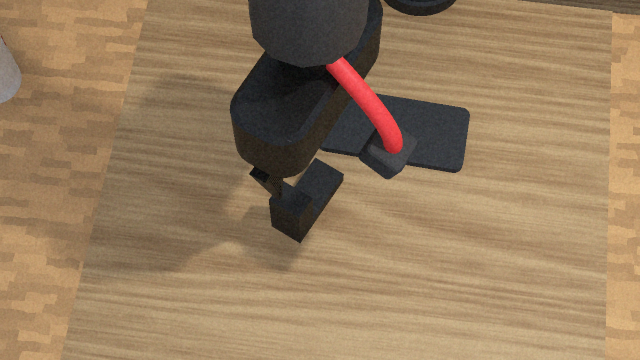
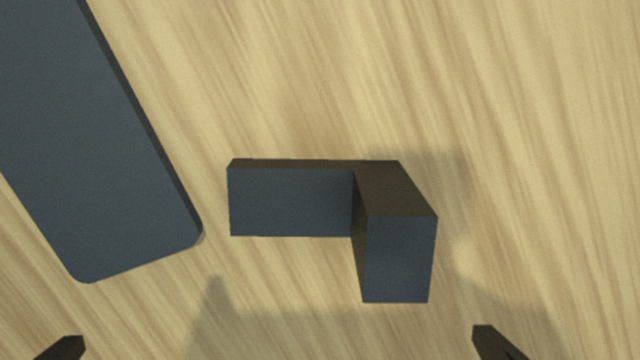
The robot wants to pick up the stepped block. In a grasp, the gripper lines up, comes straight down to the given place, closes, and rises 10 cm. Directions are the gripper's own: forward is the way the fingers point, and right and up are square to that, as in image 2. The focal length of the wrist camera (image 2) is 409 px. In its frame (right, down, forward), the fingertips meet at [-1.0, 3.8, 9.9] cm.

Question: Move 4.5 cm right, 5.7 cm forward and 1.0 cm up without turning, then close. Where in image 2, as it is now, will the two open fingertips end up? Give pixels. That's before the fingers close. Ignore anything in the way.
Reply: [283, 207] and [538, 201]

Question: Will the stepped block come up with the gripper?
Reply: Yes.

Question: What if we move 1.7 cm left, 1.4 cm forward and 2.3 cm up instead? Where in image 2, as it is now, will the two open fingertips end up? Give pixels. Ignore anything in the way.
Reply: [27, 229] and [394, 221]
